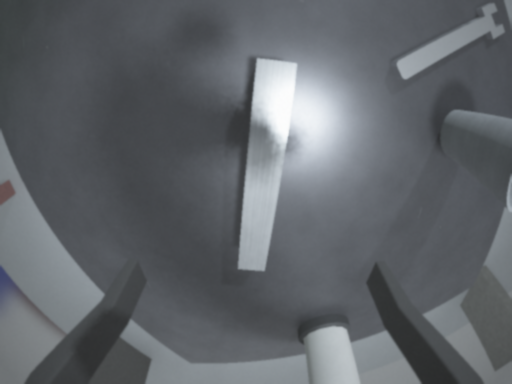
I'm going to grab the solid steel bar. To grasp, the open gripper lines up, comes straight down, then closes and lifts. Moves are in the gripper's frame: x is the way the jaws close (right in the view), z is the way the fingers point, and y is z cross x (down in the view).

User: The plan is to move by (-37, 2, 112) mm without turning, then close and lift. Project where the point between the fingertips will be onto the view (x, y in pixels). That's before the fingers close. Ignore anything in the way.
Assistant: (212, 173)

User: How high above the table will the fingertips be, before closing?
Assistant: 9 mm

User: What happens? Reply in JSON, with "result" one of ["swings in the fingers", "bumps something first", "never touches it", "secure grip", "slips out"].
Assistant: {"result": "bumps something first"}

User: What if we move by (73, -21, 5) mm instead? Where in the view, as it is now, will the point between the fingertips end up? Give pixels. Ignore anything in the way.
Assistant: (424, 224)

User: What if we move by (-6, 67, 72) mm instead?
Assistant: (249, 265)

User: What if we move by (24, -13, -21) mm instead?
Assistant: (335, 302)

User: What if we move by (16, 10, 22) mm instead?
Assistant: (288, 258)
